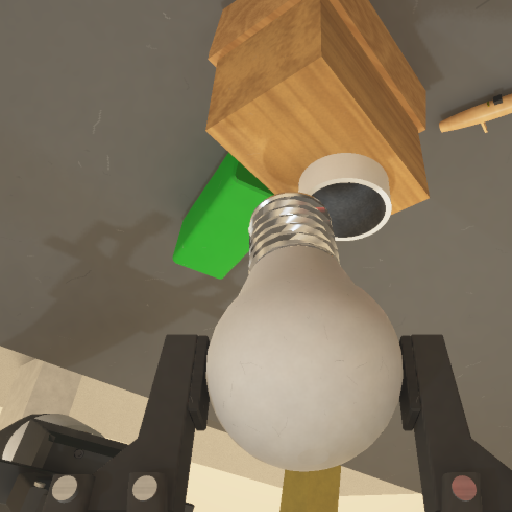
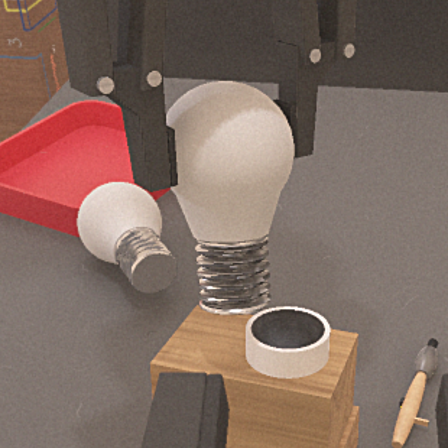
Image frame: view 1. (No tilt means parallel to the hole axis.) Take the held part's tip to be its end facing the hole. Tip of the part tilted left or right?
Left

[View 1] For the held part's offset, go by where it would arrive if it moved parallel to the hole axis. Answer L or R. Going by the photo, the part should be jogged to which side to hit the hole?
R

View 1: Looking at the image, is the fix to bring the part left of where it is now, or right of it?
The fix is to bring it right.

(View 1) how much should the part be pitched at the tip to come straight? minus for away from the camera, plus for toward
+12°

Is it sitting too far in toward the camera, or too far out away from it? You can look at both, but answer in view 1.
Too far in toward the camera
